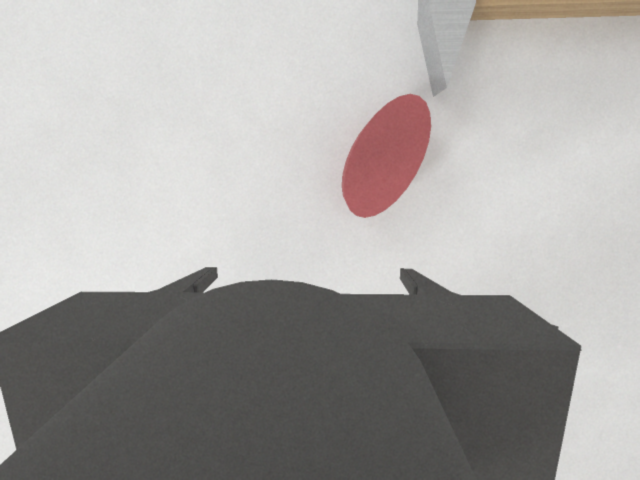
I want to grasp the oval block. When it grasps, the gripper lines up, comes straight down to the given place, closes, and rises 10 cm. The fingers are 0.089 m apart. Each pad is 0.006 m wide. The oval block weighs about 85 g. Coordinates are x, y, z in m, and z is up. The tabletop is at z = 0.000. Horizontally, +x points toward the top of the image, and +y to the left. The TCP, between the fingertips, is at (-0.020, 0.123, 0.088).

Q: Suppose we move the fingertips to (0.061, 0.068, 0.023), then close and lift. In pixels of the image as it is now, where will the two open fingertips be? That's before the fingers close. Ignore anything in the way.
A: (329, 116) and (473, 115)

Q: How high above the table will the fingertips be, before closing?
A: 0.023 m

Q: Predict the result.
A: It slips out as the fingers close.
